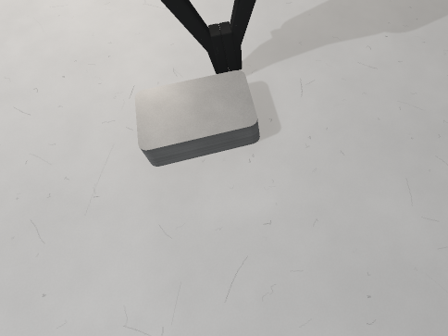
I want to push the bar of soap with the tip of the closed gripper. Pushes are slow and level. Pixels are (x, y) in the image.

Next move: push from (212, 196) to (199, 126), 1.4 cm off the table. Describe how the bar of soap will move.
It slides along with almost no turn.
